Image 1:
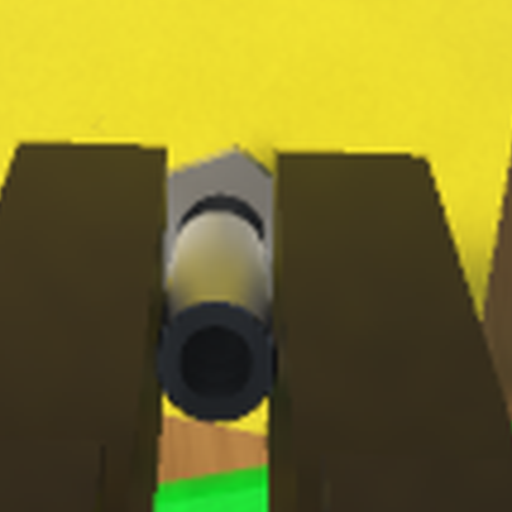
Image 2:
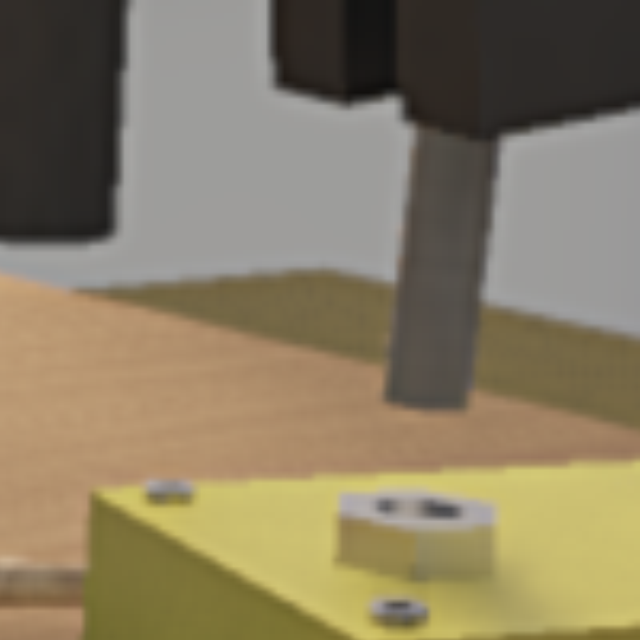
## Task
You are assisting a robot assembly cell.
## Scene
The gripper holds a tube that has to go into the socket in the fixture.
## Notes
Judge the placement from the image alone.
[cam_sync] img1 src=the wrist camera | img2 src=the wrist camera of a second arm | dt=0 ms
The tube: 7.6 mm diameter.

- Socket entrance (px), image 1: x=221, y=239
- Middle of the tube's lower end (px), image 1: x=218, y=257
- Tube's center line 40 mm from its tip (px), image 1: x=216, y=339
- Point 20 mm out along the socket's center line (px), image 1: x=213, y=281
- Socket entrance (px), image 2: x=417, y=508
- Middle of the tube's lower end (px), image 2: x=425, y=403
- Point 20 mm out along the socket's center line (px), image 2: x=433, y=278
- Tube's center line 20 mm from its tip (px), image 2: x=453, y=172
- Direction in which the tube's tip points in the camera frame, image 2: [-0.11, 0.98, 0.16]
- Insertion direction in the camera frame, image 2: [-0.06, 0.98, 0.16]
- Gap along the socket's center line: 9.2 mm
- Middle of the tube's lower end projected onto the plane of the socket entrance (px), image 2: x=418, y=508
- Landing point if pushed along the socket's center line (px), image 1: x=222, y=239
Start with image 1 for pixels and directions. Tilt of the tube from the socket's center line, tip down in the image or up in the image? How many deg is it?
Down, 2°
